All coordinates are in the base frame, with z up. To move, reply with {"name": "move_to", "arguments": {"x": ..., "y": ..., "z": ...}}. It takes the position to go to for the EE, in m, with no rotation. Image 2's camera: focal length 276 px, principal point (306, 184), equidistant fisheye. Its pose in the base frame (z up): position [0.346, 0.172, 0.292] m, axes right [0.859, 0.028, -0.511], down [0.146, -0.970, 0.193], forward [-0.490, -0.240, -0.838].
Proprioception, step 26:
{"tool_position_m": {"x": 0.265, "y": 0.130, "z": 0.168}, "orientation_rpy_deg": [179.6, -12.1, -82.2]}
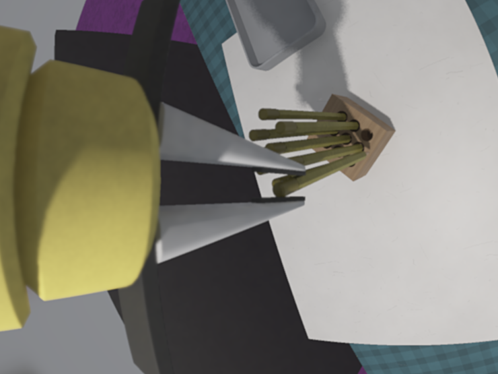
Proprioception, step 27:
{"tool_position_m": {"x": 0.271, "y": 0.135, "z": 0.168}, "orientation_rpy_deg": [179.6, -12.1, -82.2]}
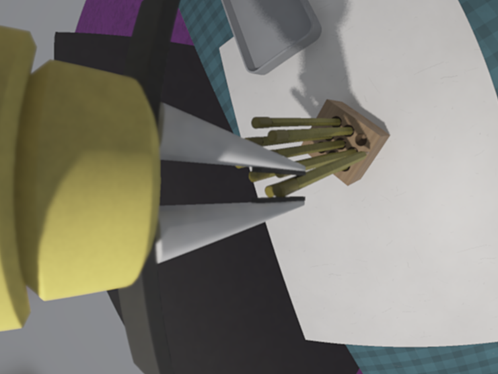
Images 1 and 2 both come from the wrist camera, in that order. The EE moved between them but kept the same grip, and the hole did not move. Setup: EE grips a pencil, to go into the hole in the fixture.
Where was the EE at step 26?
{"x": 0.265, "y": 0.130, "z": 0.168}

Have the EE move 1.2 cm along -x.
{"name": "move_to", "arguments": {"x": 0.259, "y": 0.135, "z": 0.168}}
